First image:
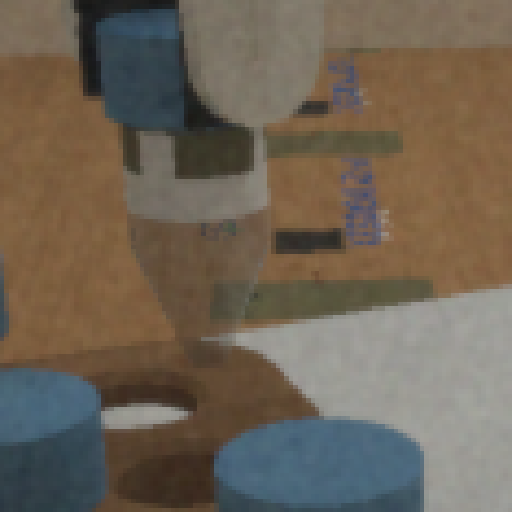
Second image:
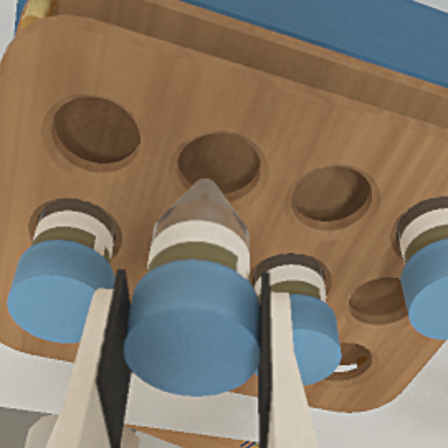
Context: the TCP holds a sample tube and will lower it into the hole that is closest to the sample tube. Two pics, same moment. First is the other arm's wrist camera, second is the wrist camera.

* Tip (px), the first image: [208, 362]
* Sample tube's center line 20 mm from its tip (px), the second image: [200, 251]
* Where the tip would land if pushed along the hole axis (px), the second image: [206, 149]
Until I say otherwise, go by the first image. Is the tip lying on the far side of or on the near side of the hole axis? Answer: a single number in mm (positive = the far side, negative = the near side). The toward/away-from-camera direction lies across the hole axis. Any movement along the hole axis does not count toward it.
6
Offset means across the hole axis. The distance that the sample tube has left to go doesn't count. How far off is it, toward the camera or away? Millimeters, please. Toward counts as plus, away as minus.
-6 mm
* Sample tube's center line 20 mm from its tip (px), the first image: [199, 220]
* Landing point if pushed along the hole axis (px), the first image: [214, 451]
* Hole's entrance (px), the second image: [218, 174]
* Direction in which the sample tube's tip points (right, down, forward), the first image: [0.00, 0.90, 0.44]
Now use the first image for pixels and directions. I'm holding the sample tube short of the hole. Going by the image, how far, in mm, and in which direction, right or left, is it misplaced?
4 mm, right
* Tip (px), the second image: [205, 187]
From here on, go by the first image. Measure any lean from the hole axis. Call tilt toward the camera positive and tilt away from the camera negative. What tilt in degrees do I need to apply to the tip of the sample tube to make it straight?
-1.7°
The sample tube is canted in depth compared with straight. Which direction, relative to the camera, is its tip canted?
Toward the camera
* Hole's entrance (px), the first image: [185, 470]
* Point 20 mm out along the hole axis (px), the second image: [218, 231]
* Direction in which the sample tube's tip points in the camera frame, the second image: [0.01, -0.74, 0.67]
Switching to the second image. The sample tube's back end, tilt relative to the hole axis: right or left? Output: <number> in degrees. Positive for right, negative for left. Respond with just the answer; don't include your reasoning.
-1.5
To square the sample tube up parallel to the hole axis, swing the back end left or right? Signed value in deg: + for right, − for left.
1.5
